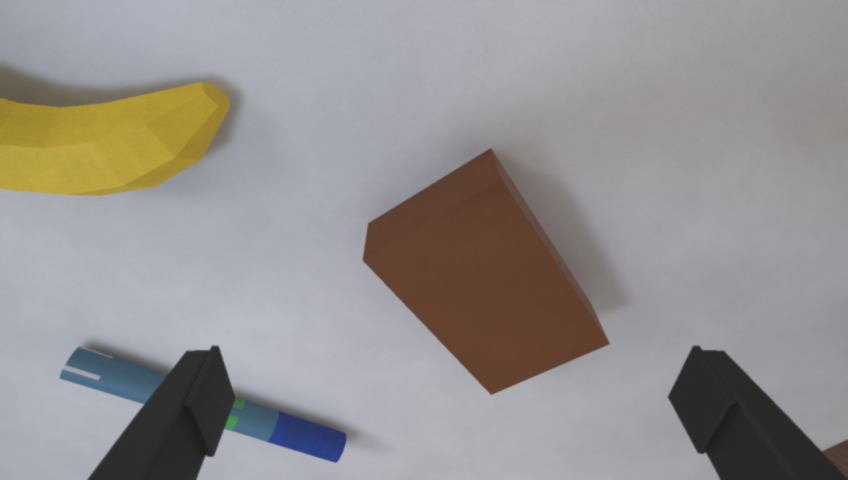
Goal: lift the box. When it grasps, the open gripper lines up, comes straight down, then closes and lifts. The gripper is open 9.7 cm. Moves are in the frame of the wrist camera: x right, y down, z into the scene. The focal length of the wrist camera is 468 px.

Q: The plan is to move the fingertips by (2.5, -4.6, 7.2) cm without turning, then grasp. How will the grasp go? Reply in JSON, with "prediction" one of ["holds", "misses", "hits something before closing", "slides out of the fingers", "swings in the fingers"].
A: {"prediction": "slides out of the fingers"}

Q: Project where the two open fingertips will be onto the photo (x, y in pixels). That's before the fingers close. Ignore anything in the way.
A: (379, 191) and (642, 193)
